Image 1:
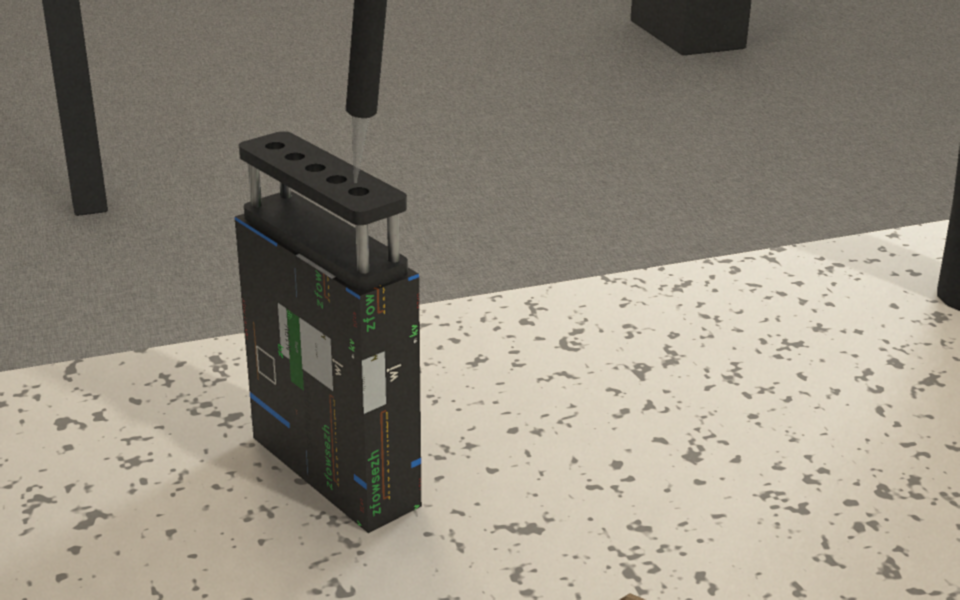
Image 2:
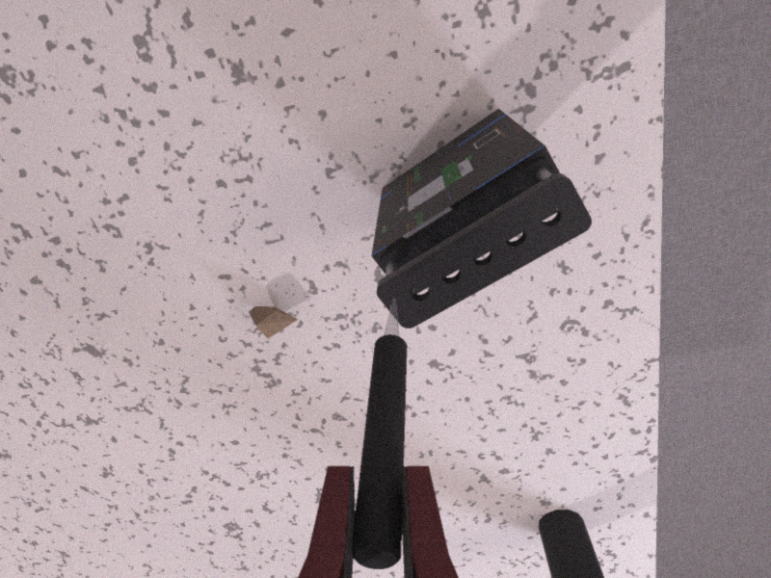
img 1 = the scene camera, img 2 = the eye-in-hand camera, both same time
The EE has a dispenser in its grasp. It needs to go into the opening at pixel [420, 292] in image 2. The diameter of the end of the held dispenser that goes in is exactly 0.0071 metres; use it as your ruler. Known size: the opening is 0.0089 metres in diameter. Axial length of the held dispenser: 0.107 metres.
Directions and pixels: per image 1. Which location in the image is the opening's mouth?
(358, 191)

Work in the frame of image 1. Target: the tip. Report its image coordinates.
(355, 182)

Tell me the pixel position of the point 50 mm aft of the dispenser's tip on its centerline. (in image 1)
(365, 62)

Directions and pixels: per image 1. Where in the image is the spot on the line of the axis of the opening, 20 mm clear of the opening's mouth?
(357, 145)

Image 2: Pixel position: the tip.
(394, 299)

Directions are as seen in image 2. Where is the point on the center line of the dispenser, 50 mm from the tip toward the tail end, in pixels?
(388, 385)

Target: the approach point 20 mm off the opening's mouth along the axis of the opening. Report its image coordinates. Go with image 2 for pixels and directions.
(421, 315)

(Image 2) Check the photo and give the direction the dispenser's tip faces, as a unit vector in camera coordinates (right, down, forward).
[0.07, -0.56, 0.82]

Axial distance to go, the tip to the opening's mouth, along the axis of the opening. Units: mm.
9 mm

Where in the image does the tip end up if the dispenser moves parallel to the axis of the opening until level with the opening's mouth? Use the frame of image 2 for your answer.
(394, 289)

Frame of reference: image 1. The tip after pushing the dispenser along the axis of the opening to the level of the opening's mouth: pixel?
(355, 203)

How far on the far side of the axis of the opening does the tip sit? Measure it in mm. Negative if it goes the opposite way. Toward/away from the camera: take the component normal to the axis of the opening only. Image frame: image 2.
-2

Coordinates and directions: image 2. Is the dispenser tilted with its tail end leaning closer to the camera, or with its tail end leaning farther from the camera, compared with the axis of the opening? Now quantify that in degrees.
Farther, 6°

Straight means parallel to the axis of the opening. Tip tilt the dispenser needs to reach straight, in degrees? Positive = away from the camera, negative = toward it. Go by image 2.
+6°
